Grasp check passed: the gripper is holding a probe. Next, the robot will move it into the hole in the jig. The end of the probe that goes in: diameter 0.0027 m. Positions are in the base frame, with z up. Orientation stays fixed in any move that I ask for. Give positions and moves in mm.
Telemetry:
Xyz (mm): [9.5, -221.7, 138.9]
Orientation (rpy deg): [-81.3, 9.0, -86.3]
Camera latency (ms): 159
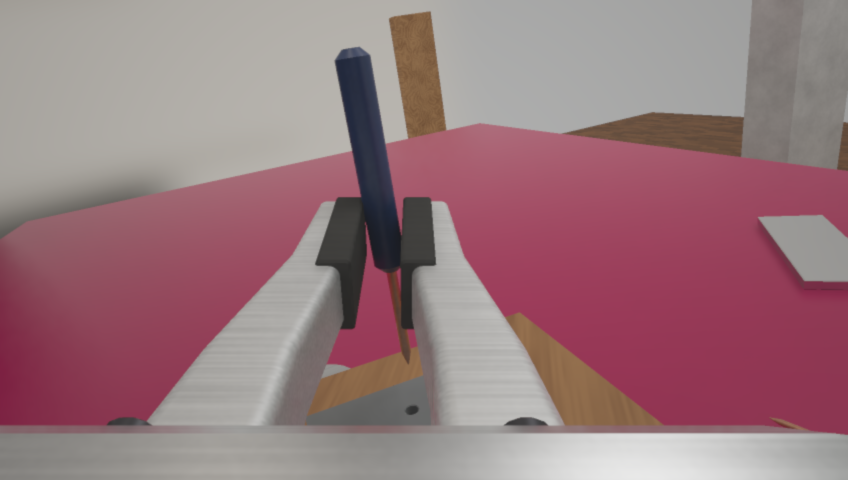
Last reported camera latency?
159 ms
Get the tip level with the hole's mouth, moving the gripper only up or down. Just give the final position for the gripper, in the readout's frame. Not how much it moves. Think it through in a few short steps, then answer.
Now at [9.5, -221.7, 138.9]
Move by [0.0, 0.0, -6.6]
x: 9.5 + 0.0 = 9.5
y: -221.7 + 0.0 = -221.7
z: 138.9 - 6.6 = 132.3
Answer: [9.5, -221.7, 132.3]
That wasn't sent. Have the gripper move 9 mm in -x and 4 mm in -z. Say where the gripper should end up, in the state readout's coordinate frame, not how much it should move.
[0.5, -221.7, 134.9]
